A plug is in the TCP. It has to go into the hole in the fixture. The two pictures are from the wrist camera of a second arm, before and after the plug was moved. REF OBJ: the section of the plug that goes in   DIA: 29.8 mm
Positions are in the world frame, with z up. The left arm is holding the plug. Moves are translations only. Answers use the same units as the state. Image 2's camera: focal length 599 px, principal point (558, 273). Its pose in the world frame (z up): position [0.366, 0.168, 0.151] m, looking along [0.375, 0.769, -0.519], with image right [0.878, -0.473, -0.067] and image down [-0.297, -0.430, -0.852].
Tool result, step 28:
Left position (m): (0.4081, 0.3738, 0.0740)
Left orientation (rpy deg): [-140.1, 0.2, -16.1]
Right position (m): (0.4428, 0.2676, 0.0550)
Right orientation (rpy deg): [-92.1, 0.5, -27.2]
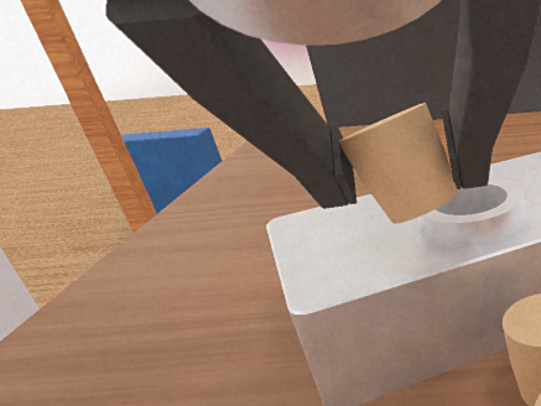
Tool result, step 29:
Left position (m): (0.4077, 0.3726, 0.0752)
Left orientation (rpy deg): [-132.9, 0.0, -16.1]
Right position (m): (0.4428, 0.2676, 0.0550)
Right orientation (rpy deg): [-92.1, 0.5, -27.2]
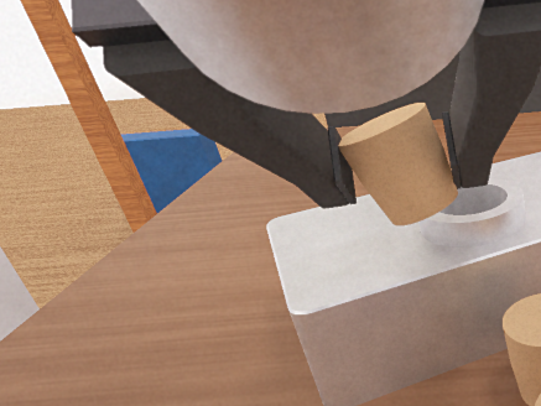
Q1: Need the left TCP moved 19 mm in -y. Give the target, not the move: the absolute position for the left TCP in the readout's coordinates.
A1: (0.4077, 0.3536, 0.0752)
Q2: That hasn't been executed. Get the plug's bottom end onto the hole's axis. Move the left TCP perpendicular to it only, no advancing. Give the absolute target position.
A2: (0.4303, 0.3916, 0.0752)
